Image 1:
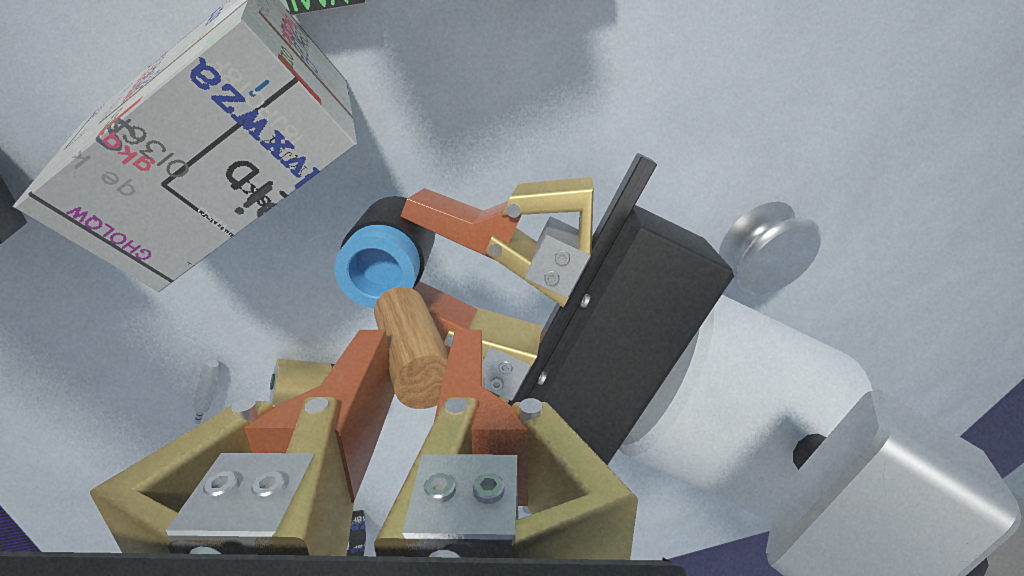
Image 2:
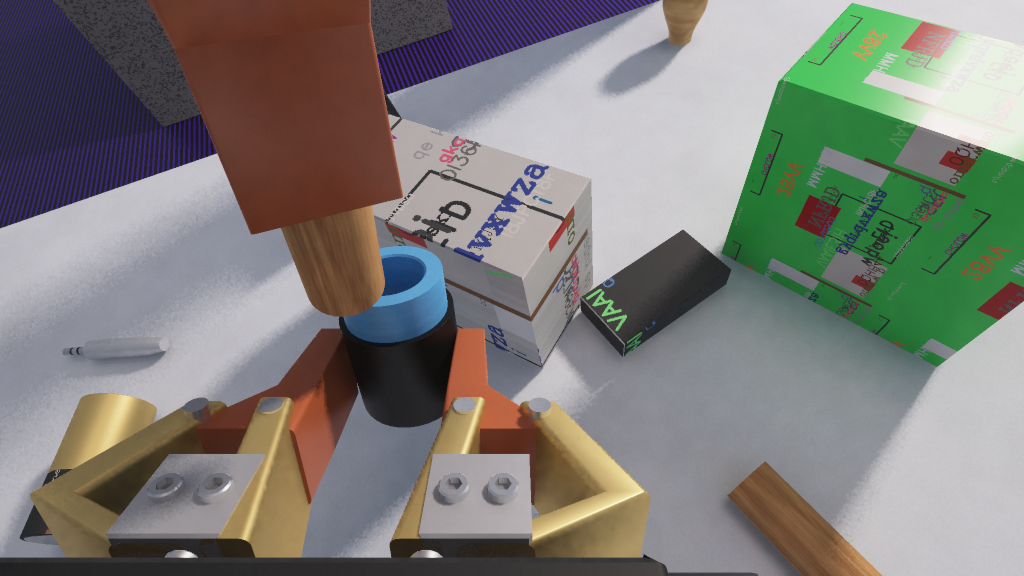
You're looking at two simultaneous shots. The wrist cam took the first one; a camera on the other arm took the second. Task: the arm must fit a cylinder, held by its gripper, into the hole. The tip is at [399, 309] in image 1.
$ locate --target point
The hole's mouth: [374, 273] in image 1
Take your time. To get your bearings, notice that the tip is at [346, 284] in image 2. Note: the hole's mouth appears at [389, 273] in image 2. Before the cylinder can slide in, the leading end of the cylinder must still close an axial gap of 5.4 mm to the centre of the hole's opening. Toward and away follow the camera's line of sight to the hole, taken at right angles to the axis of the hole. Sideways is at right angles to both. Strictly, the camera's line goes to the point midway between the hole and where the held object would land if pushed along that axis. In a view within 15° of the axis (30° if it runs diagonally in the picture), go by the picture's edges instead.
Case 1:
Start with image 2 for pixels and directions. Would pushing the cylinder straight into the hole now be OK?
No. Tilt the cylinder's back end 20 degrees to the far side, pivoting on its tip. Shift the cylinder 10 mm right and 9 mm to the far side. Then guide it straight in.
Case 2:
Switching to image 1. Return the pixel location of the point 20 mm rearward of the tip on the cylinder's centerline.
[411, 340]
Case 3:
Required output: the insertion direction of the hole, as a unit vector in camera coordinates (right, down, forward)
[0.00, -0.44, 0.90]
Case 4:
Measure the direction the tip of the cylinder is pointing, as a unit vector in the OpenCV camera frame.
[-0.35, -0.42, 0.84]
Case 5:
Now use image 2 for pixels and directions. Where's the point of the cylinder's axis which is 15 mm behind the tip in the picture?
[333, 239]
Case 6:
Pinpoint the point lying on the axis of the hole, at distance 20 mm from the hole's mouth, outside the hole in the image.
[372, 198]
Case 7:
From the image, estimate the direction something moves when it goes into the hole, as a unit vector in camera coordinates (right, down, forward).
[0.05, 0.81, 0.58]
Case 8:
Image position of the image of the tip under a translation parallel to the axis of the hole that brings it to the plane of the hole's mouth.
[351, 304]
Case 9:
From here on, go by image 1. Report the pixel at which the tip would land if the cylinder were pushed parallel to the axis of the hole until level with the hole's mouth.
[403, 302]
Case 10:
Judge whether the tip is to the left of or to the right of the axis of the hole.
right
